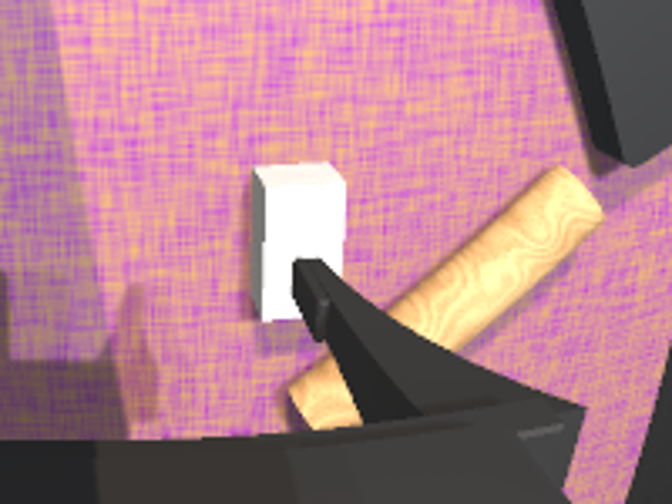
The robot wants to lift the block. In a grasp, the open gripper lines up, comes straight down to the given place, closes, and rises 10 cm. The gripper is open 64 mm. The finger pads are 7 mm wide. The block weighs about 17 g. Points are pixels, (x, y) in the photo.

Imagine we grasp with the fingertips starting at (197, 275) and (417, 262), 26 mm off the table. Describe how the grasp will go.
The fingers miss it, and close on air.
